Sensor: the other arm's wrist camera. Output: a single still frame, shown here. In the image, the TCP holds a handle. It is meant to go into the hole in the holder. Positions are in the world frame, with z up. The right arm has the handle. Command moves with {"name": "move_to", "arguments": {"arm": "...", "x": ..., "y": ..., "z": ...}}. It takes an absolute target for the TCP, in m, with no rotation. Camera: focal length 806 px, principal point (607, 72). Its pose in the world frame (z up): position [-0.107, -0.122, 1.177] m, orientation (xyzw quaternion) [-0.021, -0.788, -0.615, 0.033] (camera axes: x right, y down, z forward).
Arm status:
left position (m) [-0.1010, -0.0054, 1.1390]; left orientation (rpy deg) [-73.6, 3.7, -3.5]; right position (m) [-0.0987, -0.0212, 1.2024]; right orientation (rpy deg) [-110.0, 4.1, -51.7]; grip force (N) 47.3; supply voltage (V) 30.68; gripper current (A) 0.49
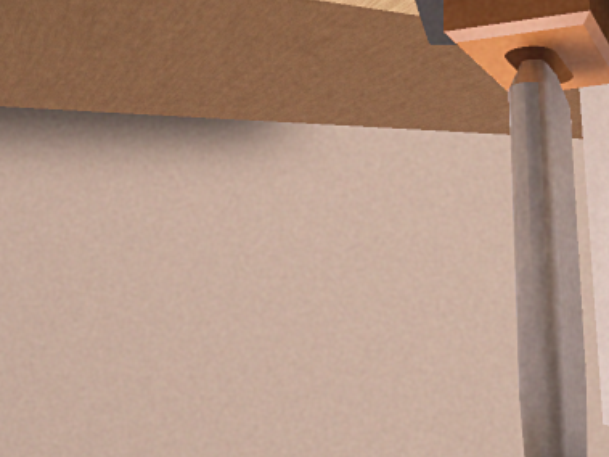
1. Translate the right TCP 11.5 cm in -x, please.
{"name": "move_to", "arguments": {"arm": "right", "x": -0.2137, "y": -0.0212, "z": 1.2024}}

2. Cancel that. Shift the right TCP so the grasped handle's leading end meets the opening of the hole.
{"name": "move_to", "arguments": {"arm": "right", "x": -0.0987, "y": -0.0177, "z": 1.2010}}

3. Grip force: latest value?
47.3 N
